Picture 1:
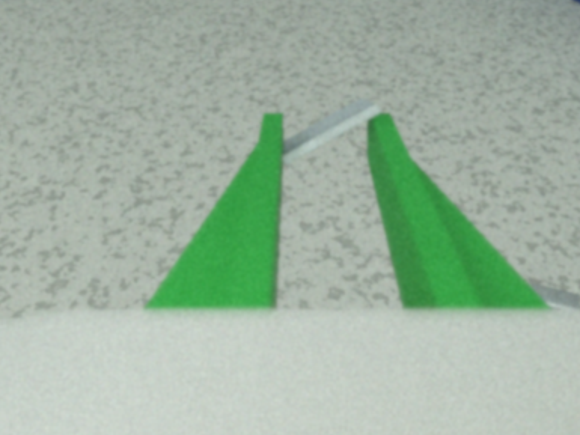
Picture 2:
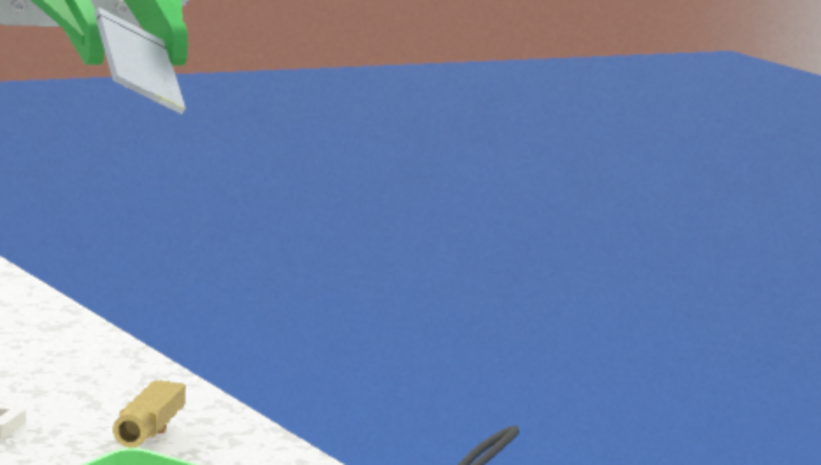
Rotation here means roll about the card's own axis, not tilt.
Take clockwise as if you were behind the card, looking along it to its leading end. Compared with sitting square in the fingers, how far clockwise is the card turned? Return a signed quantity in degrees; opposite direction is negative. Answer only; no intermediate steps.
-29
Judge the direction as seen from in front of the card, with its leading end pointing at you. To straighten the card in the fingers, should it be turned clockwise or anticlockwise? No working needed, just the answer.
Anticlockwise
